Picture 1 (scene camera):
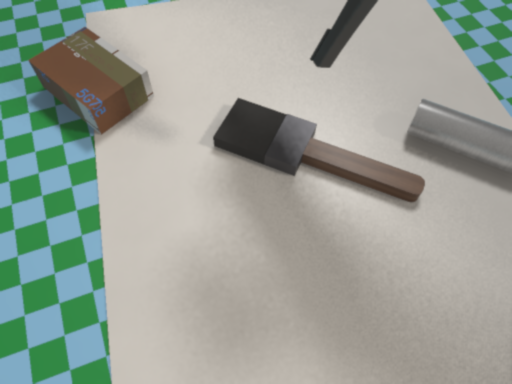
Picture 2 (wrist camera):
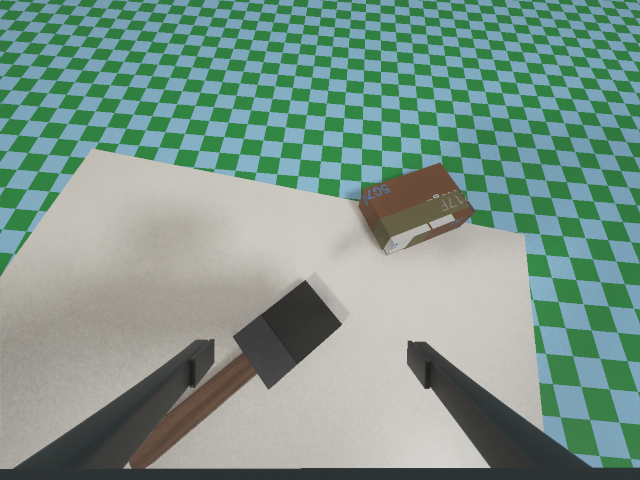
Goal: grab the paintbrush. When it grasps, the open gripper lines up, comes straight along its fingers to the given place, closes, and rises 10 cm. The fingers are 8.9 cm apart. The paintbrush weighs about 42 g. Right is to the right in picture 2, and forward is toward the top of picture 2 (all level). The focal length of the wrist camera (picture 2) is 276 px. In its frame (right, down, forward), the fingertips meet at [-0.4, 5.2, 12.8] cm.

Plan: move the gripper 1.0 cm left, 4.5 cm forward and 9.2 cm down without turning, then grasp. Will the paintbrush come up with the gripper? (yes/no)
no

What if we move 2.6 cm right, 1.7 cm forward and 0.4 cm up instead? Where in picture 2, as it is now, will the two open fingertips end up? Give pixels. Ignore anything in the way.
[273, 311] and [459, 313]

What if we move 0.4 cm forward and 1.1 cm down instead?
[222, 341] and [399, 343]

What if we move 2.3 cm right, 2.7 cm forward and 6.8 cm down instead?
[282, 314] and [404, 315]

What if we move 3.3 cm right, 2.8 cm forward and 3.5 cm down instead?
[293, 303] and [435, 305]

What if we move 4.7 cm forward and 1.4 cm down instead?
[235, 264] and [388, 266]

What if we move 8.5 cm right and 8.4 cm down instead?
[365, 355] and [482, 356]

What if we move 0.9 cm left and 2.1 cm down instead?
[209, 352] and [377, 353]

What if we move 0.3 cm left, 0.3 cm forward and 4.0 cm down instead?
[231, 347] and [380, 349]
